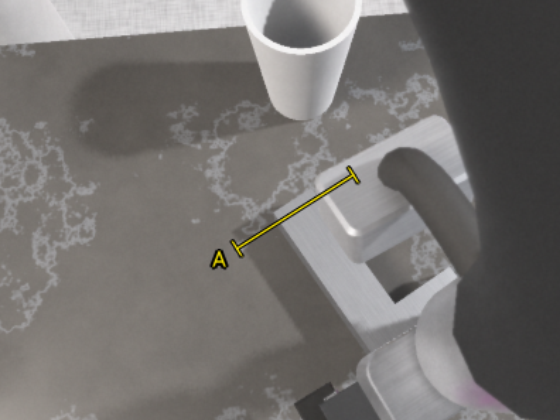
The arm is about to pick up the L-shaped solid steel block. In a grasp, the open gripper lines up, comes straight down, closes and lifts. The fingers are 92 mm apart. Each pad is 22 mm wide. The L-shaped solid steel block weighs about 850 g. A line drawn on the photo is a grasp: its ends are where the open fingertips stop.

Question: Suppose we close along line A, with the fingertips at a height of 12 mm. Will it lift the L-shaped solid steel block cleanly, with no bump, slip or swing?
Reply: No
